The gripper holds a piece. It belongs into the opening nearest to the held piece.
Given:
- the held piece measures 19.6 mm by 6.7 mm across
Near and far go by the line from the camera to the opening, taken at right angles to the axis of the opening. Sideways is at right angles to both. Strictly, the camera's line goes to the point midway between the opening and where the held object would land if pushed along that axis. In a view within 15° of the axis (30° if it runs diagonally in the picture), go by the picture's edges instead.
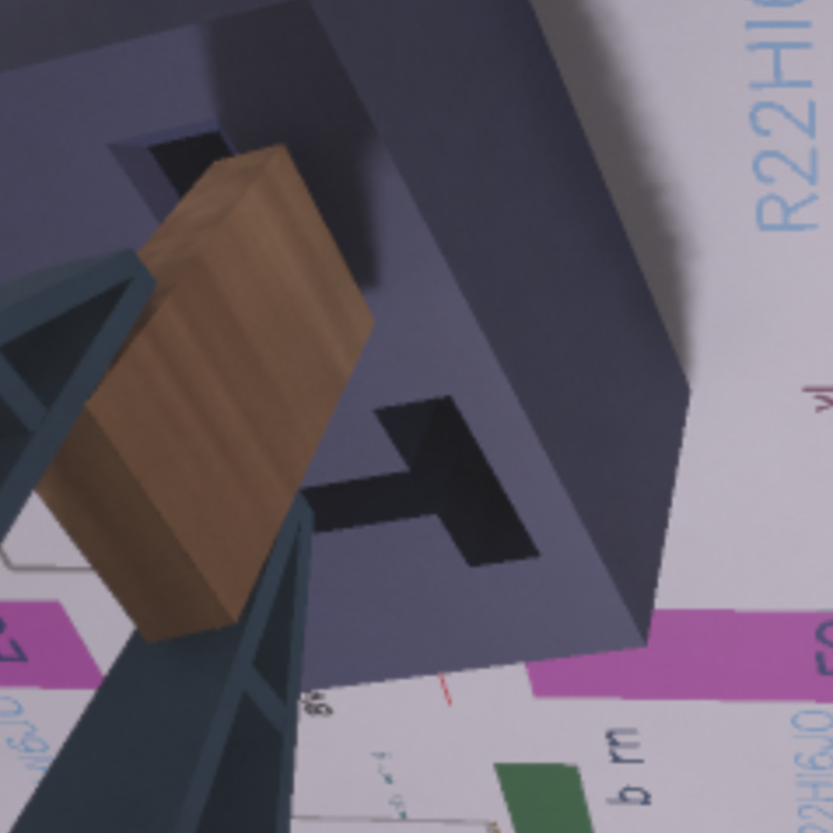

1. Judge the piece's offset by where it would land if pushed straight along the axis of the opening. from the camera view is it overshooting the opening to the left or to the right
to the right

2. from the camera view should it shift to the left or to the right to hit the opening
to the left

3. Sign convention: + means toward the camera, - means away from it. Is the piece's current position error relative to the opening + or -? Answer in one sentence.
The error is +.

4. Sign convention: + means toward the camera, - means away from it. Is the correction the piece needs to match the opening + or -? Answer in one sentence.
The correction is -.

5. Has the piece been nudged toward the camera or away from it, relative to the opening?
Toward it

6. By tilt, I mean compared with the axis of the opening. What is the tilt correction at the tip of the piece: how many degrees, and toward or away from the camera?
8° toward the camera

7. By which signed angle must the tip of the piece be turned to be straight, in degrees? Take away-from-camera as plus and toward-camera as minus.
-8°
